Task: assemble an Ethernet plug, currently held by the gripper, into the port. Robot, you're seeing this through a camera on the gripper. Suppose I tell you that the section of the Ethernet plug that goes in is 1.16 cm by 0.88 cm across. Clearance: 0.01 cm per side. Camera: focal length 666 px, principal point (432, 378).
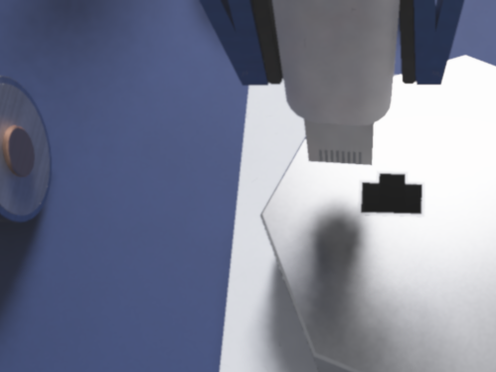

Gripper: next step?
Tilt the Ethernet plug's rear end 3 degrees to the left, pivoting on its tip. Move the Ethernet plug 9 mm to the right and 5 mm nearer to the camera. Then slide it straight in.

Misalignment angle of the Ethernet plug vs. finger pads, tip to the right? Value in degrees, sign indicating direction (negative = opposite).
-6

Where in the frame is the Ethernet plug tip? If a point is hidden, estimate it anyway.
(341, 149)

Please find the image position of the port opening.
(391, 198)

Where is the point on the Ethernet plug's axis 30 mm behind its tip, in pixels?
(337, 15)

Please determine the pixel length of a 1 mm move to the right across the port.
5.1

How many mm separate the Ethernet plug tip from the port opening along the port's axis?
9 mm

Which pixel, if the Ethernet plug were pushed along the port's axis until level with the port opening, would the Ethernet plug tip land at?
(344, 178)

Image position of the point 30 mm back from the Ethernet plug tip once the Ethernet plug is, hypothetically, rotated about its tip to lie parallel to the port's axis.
(325, 14)
